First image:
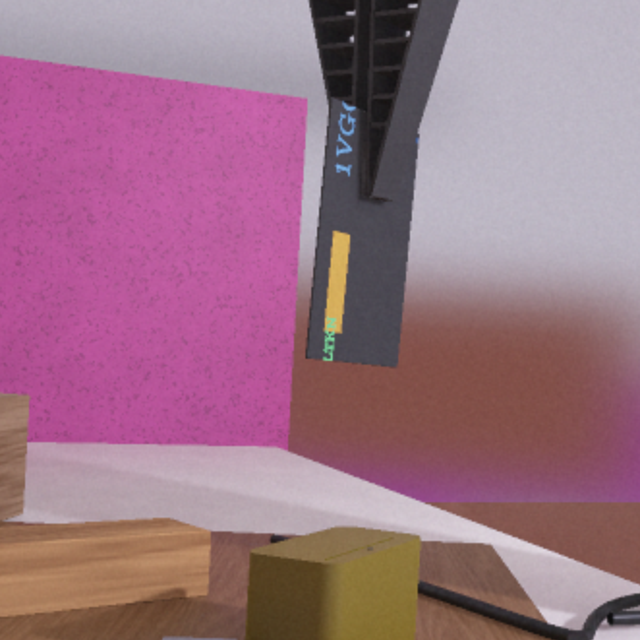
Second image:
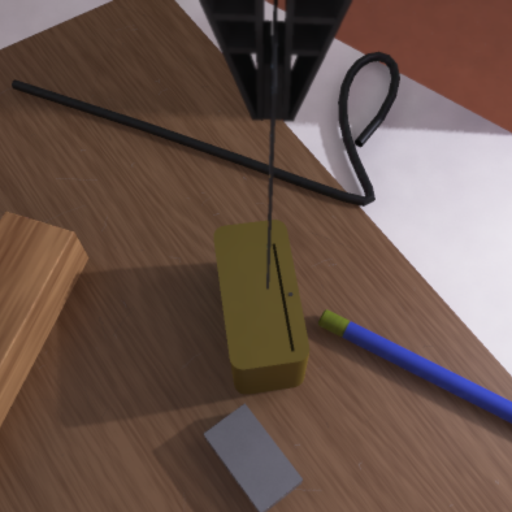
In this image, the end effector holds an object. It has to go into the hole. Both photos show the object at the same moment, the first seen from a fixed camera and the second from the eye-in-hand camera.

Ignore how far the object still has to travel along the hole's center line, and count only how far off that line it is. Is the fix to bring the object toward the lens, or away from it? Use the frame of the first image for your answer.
Toward the lens, 2.6 mm.
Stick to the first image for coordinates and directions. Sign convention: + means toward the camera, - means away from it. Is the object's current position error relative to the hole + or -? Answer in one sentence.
The error is -.
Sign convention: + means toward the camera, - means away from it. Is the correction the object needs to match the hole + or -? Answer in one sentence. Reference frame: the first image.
The correction is +.
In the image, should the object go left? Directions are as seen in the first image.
No
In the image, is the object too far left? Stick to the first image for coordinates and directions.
Yes
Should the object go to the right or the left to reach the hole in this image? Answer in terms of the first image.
The right
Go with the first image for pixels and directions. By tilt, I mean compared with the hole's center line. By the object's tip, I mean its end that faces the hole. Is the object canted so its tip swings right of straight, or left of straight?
Left
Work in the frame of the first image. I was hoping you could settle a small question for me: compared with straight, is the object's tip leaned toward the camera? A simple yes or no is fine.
Yes
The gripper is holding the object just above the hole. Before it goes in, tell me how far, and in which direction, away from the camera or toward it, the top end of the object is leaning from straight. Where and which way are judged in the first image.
2 degrees, away from the camera
